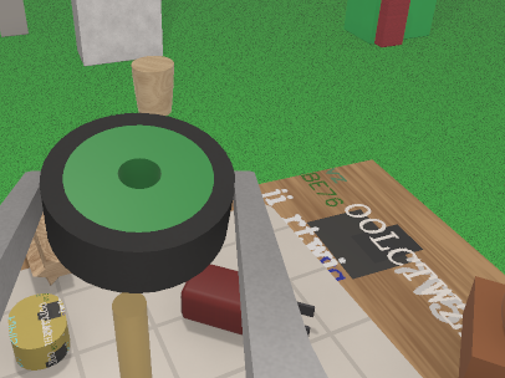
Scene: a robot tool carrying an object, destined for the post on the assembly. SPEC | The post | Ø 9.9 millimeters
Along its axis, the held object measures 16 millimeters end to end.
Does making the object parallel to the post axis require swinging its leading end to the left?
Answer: No
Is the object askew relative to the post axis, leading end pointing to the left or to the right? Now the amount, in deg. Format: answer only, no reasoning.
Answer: Left, 3°
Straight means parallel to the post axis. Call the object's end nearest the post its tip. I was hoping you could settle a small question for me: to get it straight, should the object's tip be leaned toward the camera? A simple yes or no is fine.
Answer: Yes
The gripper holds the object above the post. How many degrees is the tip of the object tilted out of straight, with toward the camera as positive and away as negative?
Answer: -11°
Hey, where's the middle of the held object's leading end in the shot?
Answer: [138, 216]
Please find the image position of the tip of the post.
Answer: [129, 304]
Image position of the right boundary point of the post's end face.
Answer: [146, 301]
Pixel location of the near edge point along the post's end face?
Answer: [130, 317]
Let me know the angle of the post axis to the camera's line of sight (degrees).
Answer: 43°
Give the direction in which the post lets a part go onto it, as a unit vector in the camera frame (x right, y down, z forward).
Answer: [0.00, 0.87, 0.50]
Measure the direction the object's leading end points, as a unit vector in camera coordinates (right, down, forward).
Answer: [-0.09, 0.76, 0.64]
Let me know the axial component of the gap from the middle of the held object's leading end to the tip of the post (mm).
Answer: 31.7 mm
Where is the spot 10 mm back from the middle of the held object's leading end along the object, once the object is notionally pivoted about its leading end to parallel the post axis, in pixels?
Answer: [136, 185]
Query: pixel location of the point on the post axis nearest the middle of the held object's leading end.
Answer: [120, 217]
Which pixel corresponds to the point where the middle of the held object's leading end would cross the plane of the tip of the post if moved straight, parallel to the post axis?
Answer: [145, 303]
